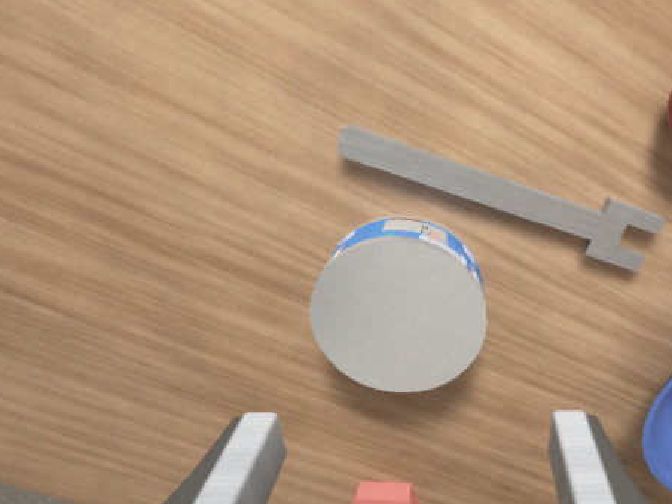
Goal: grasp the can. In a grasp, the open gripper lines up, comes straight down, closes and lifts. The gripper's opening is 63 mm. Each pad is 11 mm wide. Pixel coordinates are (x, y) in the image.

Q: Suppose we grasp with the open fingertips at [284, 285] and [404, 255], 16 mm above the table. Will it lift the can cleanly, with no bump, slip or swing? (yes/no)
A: no
